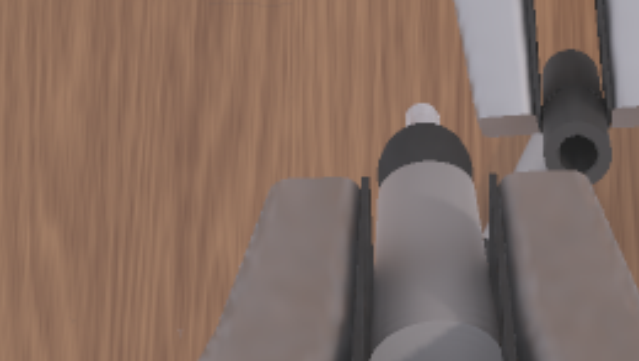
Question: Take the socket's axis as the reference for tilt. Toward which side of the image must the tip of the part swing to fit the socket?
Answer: Right
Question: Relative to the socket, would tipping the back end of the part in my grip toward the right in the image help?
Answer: No
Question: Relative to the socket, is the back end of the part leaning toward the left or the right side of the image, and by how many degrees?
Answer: Toward the right side, 5 degrees
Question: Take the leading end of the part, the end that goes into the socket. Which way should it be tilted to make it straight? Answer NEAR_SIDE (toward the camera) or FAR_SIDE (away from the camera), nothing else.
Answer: NEAR_SIDE
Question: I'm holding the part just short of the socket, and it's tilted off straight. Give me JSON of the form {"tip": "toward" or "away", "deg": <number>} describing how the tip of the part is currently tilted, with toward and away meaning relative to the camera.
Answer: {"tip": "away", "deg": 2}
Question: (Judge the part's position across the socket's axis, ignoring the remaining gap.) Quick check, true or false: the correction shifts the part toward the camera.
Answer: False
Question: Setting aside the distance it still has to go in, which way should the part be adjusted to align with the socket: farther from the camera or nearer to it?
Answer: Farther
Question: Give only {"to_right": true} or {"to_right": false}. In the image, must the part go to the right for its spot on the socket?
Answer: {"to_right": true}
